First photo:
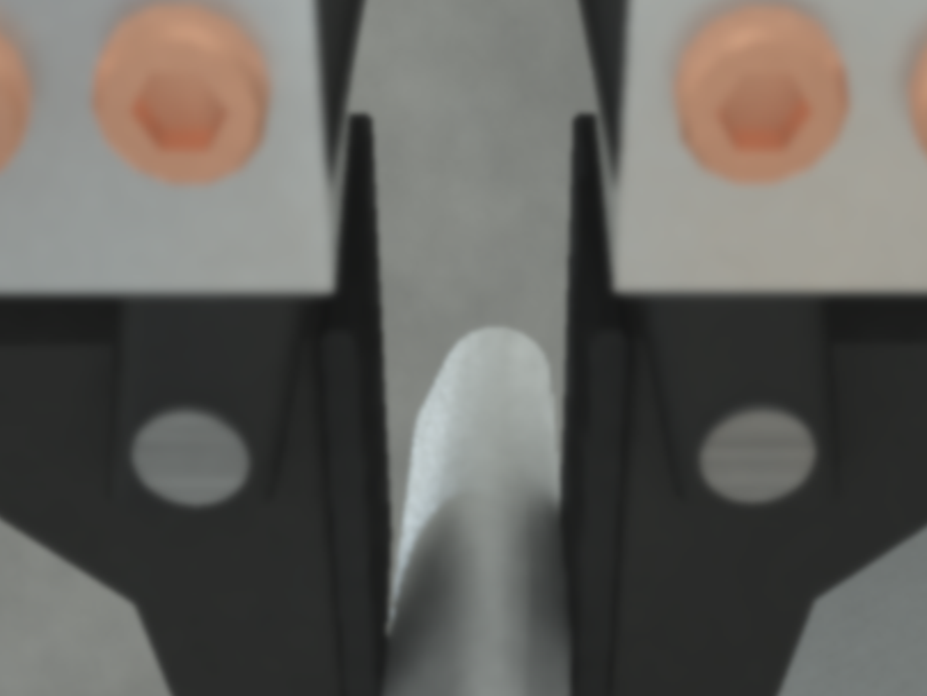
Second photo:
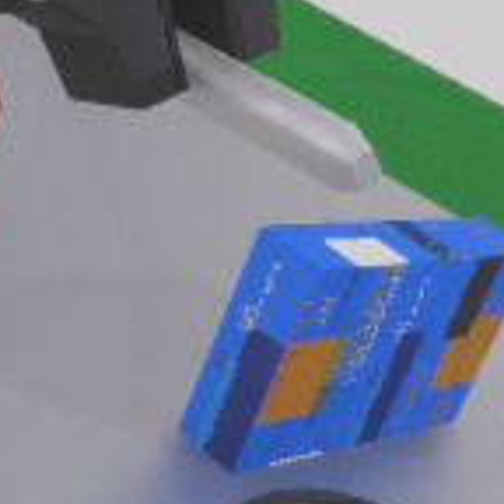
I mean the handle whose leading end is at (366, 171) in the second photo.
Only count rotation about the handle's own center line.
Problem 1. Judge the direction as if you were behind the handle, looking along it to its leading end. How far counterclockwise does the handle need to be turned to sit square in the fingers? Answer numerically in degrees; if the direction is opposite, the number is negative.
26.9
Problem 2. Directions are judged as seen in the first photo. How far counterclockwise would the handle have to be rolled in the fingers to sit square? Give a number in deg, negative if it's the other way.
26.9
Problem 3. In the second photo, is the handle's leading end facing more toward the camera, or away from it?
toward
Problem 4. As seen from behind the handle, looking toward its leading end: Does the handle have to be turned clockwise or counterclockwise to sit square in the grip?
counterclockwise
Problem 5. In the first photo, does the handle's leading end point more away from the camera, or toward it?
away
